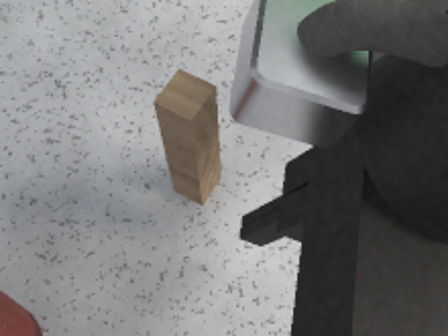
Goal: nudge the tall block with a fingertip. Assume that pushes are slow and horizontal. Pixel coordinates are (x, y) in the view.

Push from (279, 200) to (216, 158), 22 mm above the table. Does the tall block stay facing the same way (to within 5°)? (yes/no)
no
